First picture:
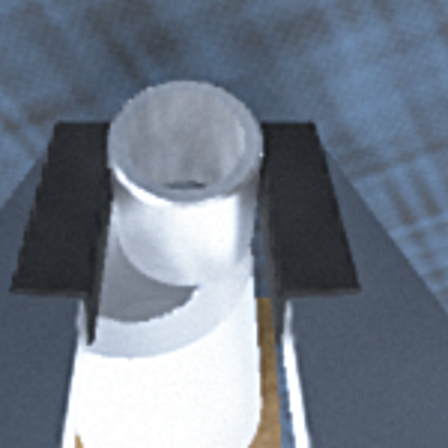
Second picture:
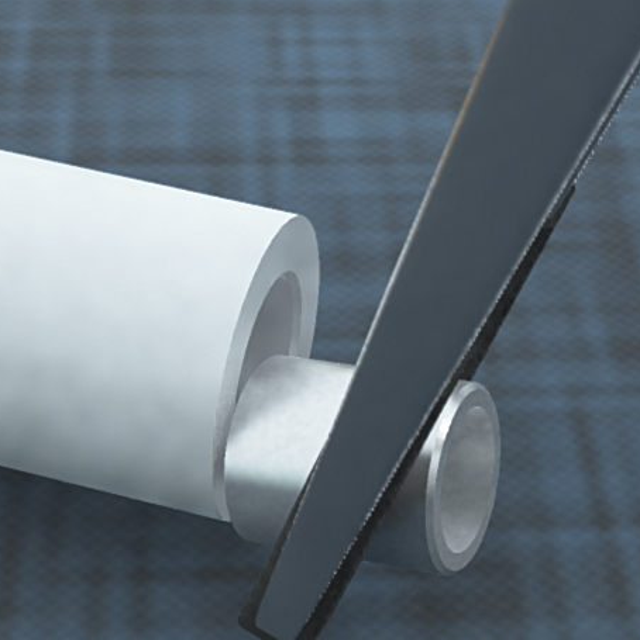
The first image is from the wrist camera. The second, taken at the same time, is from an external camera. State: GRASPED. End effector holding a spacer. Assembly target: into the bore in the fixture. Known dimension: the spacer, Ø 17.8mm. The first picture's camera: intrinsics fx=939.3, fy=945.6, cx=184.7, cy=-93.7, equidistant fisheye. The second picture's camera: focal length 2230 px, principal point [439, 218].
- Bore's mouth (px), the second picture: [268, 368]
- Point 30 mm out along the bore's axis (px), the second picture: [571, 438]
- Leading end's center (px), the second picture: [267, 448]
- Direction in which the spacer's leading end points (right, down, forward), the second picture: [-0.93, -0.10, 0.36]
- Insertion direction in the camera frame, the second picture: [-0.96, -0.21, 0.20]
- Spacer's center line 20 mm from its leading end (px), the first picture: [185, 141]
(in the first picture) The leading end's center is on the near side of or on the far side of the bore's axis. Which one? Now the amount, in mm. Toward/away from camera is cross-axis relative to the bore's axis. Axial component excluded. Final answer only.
Far side, 3 mm
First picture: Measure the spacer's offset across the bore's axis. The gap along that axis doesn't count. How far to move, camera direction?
3 mm toward the camera.
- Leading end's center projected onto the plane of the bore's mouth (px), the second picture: [244, 442]
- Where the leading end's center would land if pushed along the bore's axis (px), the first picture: [186, 235]
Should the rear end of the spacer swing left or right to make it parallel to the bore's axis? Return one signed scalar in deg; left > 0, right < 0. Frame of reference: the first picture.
3.4
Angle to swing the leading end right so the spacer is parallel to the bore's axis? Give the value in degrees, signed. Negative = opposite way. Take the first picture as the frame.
3.4
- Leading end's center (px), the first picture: [185, 224]
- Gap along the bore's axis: 2 mm
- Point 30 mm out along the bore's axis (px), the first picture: [101, 97]
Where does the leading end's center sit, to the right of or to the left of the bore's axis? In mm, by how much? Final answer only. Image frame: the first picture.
Right, 7 mm
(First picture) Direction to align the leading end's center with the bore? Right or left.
Left
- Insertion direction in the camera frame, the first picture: [0.09, 0.84, 0.53]
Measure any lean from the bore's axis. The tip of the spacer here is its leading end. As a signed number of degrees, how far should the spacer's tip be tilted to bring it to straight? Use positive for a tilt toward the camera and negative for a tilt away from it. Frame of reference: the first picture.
+10.8°
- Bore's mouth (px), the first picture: [135, 261]
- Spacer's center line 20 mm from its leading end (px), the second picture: [464, 479]
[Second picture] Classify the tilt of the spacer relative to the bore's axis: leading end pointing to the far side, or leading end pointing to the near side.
Far side
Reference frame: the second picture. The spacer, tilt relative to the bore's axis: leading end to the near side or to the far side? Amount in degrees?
Far side, 10.5°
